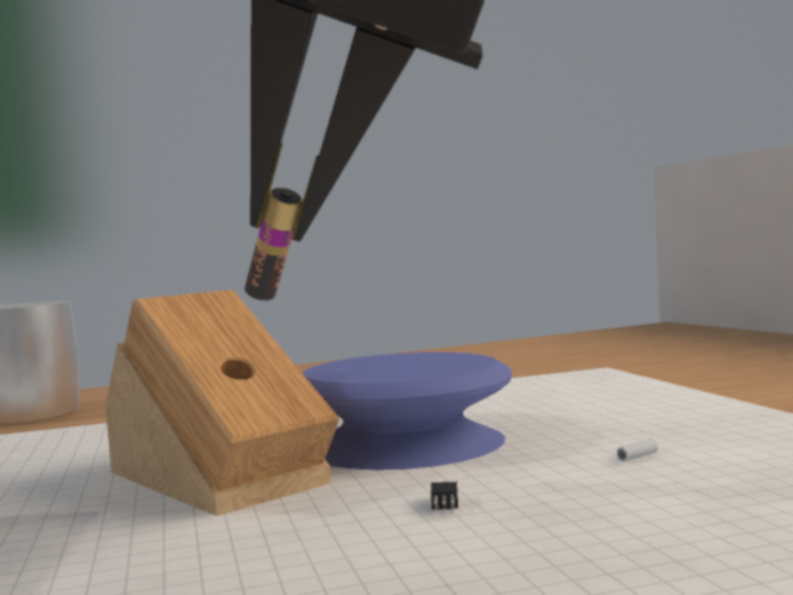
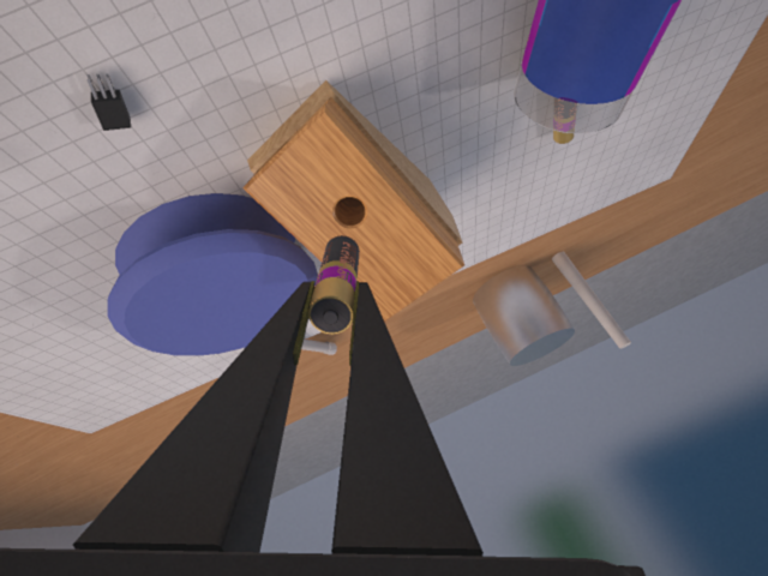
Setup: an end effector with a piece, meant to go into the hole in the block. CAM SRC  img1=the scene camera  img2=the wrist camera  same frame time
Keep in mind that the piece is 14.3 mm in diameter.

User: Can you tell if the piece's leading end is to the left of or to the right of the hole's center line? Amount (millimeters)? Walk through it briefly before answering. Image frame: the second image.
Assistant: Tip at (342, 251), hole at (349, 212)
Gap along the axis ≈ 44.0 mm
Pushed straight in, it lands at (349, 211)
Its miss has a component of 0.8 px to the left
Scale that way ≈ 2.0 px/mm
Offset = 0.8 / 2.0 = 0.4 mm
Final answer: Left, 0.4 mm
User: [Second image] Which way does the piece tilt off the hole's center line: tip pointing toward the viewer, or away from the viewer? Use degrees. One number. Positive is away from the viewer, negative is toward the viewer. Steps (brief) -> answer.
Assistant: If it were straight, the piece would be seen about 27° from end-on
It's seen about 24° from end-on
Its tail end leans 27 - 24 = 3° toward the viewer, so its tip points away from the viewer
Final answer: 3
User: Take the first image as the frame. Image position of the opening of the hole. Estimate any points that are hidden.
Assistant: (237, 368)
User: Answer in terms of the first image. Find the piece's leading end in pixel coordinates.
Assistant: (259, 291)
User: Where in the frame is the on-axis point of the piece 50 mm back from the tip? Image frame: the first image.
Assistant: (286, 195)
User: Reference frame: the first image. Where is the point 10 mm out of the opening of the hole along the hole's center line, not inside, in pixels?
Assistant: (242, 351)
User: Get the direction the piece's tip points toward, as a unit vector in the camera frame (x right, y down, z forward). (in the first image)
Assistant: [-0.30, 0.80, 0.52]
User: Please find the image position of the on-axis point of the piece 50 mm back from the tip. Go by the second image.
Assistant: (330, 316)
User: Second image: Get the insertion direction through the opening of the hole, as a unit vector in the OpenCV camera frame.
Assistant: [0.01, -0.51, 0.86]
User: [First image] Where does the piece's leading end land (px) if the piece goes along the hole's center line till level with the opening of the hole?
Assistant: (238, 368)
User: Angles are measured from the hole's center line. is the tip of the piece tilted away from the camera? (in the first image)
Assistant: yes
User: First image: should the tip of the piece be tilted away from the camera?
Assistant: no
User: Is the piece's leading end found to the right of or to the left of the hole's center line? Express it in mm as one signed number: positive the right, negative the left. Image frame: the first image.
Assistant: 0.4
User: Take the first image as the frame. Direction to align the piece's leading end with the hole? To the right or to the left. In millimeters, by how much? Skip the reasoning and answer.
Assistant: Left, 0.4 mm
